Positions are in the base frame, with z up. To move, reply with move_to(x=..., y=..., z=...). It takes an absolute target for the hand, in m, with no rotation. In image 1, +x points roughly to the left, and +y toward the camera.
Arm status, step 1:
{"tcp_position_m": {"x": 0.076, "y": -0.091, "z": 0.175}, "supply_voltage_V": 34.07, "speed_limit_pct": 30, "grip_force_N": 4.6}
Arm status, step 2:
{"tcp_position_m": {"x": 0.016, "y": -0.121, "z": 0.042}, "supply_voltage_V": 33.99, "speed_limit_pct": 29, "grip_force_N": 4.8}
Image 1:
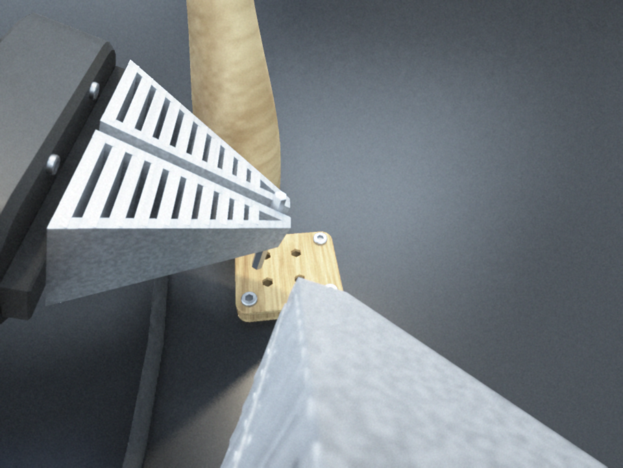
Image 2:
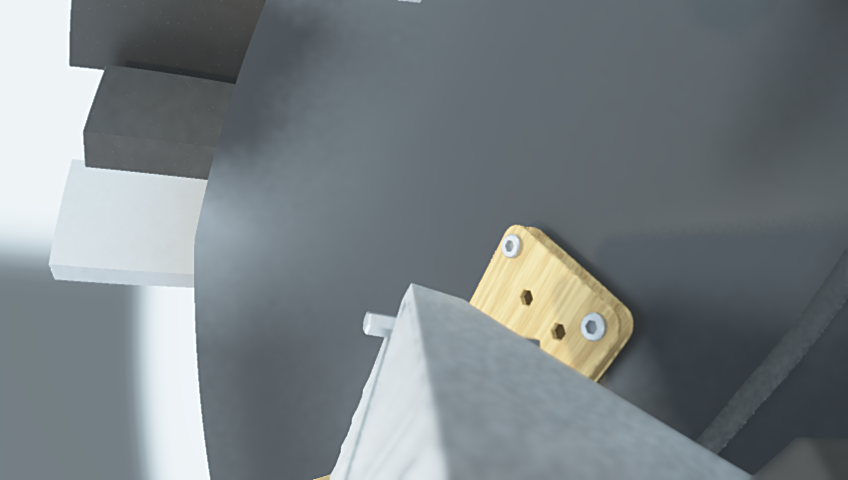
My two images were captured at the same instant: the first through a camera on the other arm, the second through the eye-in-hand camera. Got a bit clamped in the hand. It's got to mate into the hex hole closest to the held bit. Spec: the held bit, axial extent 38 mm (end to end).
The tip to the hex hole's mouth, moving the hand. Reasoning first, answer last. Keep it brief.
Now at {"x": 0.016, "y": -0.121, "z": 0.042}
Move by {"x": -0.004, "y": 0.000, "z": -0.011}
x: 0.016 - 0.004 = 0.012
y: -0.121 + 0.000 = -0.121
z: 0.042 - 0.011 = 0.031
=> move_to(x=0.012, y=-0.121, z=0.031)
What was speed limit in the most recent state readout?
29%
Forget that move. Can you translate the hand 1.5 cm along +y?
move_to(x=0.016, y=-0.106, z=0.042)
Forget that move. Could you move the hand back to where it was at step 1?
move_to(x=0.076, y=-0.091, z=0.175)
